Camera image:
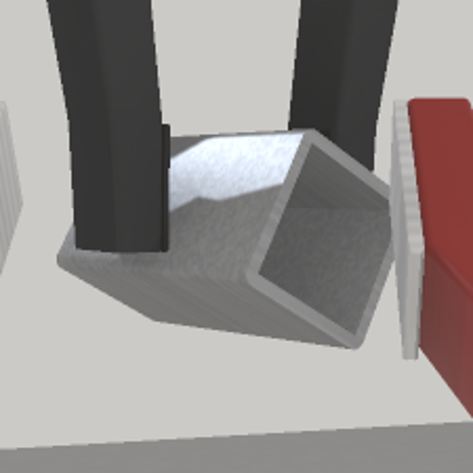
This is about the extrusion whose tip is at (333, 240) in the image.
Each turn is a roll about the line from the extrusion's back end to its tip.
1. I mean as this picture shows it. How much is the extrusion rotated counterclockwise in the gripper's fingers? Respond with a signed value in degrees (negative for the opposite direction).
-28

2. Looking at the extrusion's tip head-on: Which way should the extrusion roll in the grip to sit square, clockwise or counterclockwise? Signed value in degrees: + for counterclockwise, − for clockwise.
+28

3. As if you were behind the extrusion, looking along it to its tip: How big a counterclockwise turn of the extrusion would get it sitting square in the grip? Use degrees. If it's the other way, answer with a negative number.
-28

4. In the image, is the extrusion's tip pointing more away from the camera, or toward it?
toward

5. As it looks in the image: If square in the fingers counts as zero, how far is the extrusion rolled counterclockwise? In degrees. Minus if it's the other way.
-28
